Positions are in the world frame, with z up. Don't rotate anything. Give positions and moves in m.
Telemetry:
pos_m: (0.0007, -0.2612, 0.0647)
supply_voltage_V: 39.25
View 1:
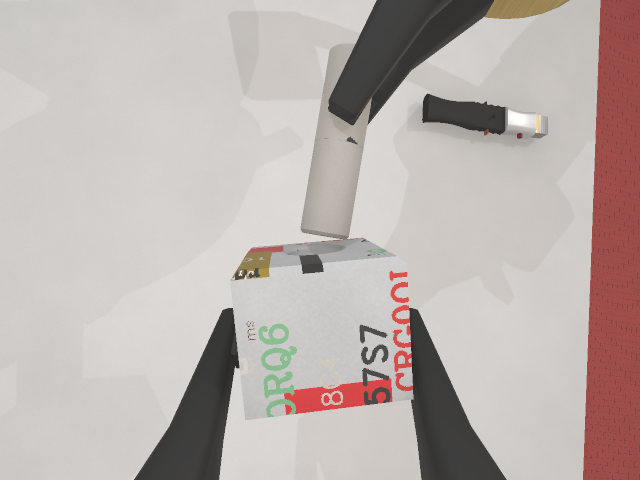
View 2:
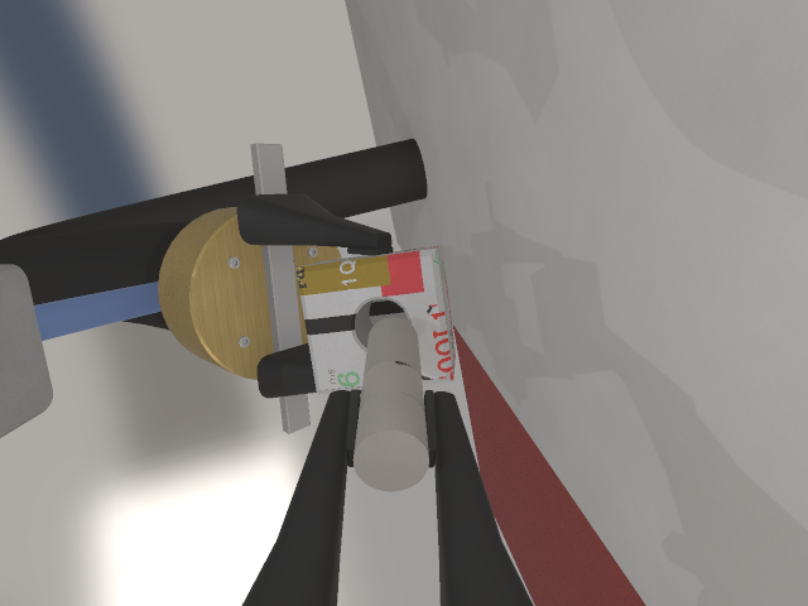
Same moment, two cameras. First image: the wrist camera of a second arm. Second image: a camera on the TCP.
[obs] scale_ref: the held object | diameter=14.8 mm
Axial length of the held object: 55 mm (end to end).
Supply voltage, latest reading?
39.25 V
